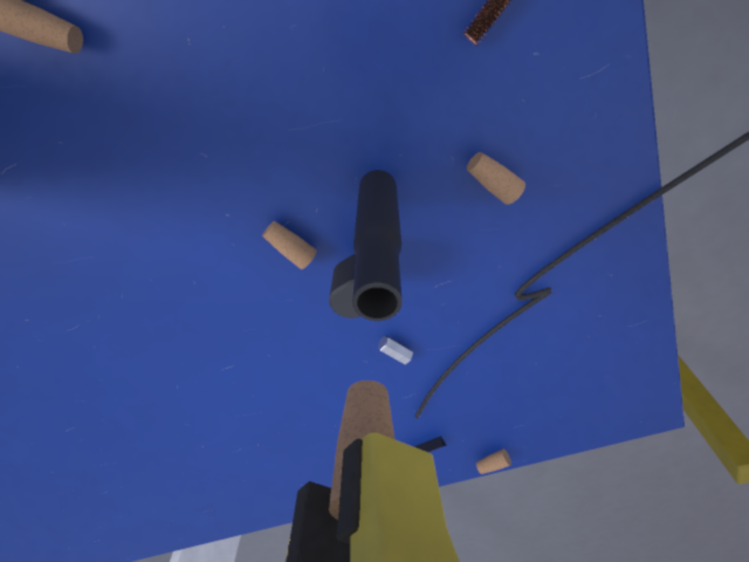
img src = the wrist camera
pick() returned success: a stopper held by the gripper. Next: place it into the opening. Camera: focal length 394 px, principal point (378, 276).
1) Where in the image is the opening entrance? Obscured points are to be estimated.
(377, 303)

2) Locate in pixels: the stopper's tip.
(367, 393)

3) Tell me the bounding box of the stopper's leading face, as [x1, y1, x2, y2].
[347, 380, 387, 405]

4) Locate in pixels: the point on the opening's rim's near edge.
(377, 287)

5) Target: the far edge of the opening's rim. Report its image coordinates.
(376, 318)

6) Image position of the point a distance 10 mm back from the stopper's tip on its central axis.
(366, 423)

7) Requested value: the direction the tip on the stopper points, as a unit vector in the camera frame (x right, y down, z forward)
[0.00, -0.59, 0.81]

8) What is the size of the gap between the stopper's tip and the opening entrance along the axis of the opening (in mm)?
42.8

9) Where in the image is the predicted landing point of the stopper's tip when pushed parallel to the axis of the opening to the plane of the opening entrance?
(370, 302)

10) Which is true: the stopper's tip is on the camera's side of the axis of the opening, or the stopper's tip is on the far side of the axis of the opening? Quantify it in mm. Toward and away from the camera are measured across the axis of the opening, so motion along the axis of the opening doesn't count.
0.5 mm to the camera's side

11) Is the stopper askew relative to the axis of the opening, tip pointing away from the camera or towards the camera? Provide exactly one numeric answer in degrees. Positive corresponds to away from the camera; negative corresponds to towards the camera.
0.0

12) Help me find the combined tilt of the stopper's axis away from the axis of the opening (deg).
0.0
